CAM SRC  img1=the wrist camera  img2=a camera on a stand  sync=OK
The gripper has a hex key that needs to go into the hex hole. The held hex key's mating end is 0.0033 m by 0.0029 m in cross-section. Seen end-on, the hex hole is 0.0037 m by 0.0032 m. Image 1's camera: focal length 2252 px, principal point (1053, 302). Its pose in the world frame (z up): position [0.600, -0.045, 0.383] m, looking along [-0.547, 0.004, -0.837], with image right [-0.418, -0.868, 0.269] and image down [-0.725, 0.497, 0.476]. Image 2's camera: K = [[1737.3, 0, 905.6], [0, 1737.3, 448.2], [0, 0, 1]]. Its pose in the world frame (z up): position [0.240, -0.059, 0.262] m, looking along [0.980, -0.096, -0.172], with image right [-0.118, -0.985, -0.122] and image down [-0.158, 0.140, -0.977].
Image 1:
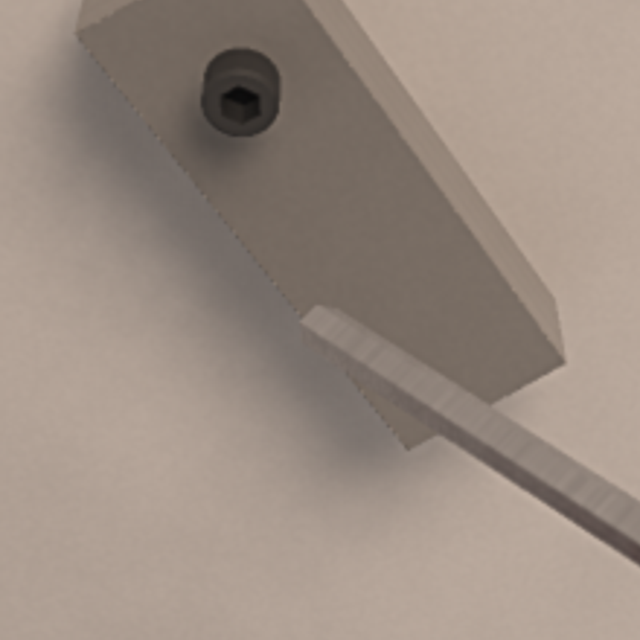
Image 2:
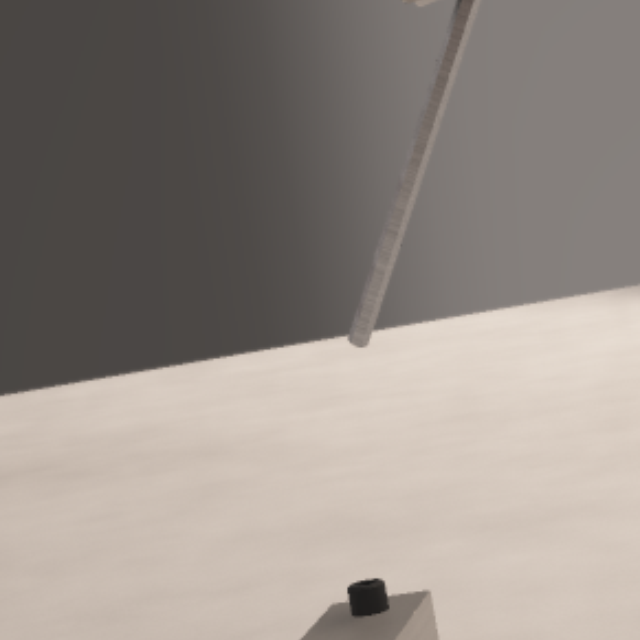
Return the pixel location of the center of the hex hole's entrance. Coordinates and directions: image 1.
(240, 105)
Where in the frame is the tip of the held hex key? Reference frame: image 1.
(318, 325)
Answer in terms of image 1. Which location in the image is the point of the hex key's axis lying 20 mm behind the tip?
(497, 441)
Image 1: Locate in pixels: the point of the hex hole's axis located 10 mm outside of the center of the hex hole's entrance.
(236, 155)
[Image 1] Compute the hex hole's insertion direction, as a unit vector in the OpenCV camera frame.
[-0.27, -0.48, 0.84]
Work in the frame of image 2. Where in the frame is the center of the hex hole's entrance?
(365, 583)
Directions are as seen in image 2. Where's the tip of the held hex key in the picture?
(357, 343)
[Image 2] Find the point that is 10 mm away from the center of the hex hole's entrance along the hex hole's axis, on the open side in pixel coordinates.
(355, 526)
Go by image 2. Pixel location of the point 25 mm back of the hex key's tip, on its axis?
(401, 208)
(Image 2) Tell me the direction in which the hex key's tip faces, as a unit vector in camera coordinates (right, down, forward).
[-0.40, 0.84, 0.37]
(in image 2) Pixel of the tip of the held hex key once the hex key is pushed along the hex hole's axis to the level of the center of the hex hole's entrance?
(399, 580)
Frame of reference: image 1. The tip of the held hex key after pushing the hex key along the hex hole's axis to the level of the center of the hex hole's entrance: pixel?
(320, 89)
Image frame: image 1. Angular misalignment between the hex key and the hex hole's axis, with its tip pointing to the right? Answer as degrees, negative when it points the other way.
-33
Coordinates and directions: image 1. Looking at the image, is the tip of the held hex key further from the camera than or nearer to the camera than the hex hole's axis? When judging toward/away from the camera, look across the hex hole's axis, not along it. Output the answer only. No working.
nearer
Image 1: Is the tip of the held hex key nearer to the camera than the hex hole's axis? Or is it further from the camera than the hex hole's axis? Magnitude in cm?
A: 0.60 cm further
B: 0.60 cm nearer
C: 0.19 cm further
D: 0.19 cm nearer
D
